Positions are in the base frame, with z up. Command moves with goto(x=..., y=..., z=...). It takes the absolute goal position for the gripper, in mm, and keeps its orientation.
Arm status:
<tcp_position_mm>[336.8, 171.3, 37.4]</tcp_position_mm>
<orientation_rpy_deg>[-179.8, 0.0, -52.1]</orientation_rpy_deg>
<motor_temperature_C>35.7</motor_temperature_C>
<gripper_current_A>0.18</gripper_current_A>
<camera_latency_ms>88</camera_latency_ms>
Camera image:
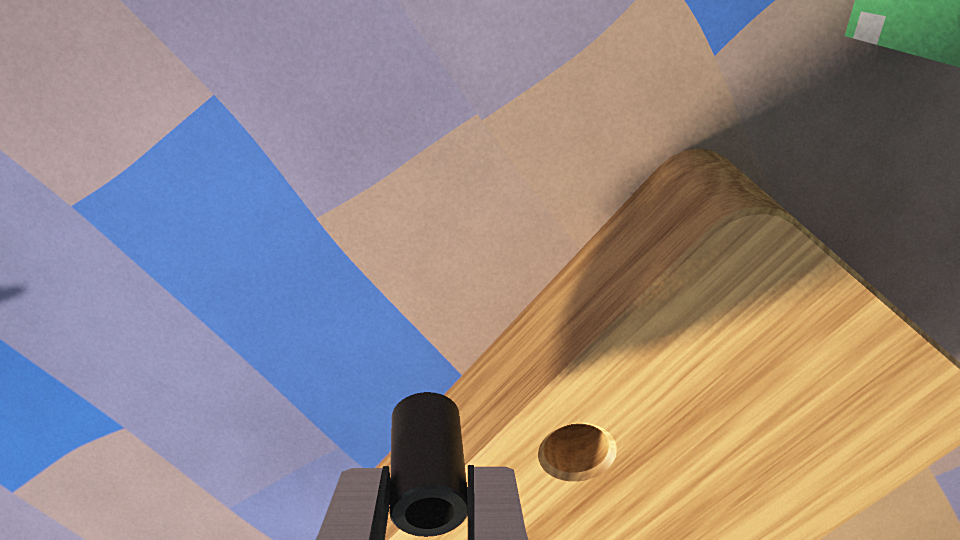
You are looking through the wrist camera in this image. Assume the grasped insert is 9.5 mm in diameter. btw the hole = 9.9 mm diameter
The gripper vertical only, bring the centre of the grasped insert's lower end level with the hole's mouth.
goto(x=336.8, y=171.3, z=35.2)
